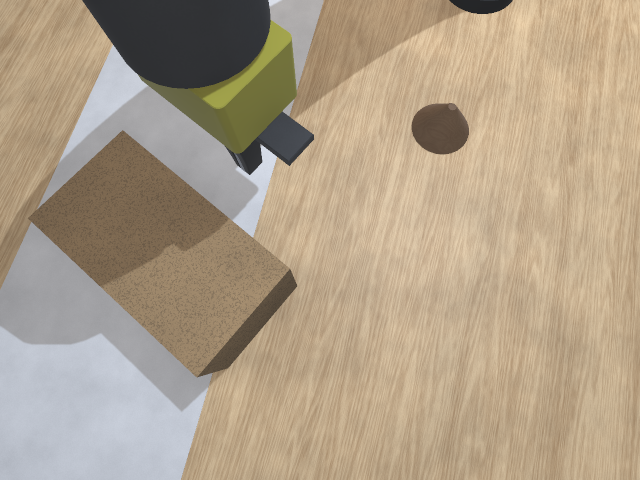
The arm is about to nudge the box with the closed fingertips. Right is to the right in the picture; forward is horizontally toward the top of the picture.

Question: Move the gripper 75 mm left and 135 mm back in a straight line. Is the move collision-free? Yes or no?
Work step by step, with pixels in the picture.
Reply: Path of the gripper's tip: [249, 163] to [142, 327]
Height above the table: 64 mm to 64 mm
After 40 mm, a finger hits the box at [215, 206].
Answer: No
